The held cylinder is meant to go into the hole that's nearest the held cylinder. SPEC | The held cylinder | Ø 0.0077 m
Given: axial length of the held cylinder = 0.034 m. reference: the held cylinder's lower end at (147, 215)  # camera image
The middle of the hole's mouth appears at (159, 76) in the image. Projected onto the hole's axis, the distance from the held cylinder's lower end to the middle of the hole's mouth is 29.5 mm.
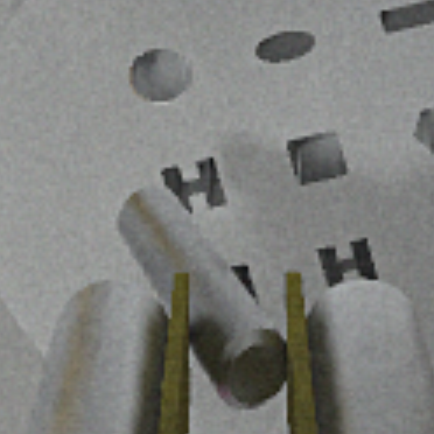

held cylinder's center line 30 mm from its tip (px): (240, 350)
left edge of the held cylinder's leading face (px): (123, 217)
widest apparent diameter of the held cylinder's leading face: 52 px
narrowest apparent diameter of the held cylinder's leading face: 44 px
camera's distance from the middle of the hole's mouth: 20.6 cm
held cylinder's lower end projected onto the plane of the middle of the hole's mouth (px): (160, 77)
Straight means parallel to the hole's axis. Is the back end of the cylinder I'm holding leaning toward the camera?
Yes.
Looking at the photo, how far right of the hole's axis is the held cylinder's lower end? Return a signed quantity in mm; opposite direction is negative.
0
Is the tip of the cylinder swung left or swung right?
It's swung left.
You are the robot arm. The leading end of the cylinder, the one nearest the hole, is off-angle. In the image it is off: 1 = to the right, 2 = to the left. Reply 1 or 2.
2
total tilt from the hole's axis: 23 degrees
